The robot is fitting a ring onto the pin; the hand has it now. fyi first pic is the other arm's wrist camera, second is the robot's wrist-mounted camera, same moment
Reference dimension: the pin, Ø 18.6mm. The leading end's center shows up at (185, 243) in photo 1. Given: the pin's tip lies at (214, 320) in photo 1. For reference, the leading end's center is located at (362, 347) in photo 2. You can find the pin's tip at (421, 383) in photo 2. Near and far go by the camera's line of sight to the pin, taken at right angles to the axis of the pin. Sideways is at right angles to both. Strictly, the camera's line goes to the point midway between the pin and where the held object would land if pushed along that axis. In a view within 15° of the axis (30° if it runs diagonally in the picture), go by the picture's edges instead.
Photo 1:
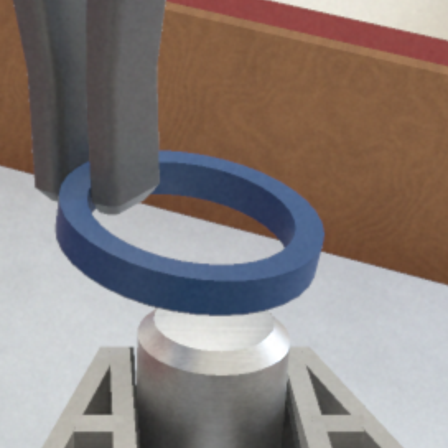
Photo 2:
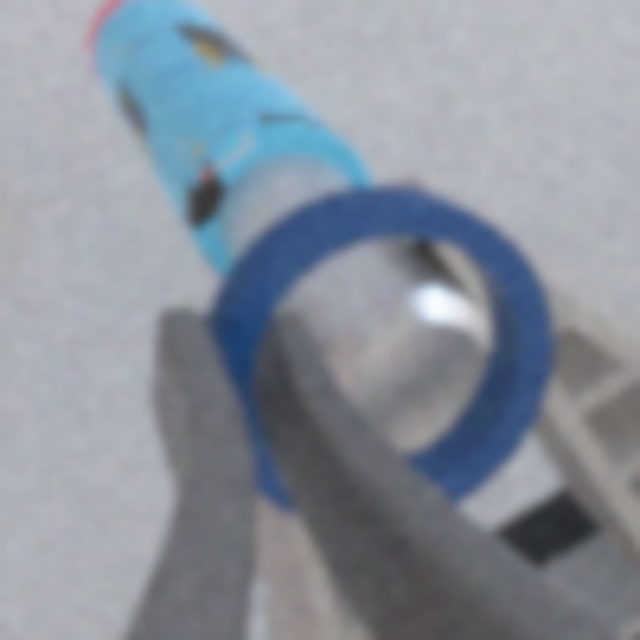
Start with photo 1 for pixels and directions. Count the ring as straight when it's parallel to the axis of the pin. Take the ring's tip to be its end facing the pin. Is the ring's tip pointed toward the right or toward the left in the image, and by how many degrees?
Toward the left, 7°
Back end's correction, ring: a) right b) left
b
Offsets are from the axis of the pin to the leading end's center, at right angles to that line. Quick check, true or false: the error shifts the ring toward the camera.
False
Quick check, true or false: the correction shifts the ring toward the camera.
True
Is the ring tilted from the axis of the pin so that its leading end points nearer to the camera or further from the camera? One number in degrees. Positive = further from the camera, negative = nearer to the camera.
4
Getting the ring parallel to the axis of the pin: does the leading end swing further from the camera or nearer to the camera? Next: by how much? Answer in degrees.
Nearer, 4 degrees
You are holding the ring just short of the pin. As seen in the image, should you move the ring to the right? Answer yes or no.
Yes
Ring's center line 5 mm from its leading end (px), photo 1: (191, 209)
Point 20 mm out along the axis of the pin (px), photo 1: (221, 167)
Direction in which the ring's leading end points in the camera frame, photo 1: [-0.11, 0.88, 0.45]
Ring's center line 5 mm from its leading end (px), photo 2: (387, 370)
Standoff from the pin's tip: 0.6 cm
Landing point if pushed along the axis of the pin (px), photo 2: (344, 322)
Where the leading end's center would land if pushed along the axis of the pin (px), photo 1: (183, 281)
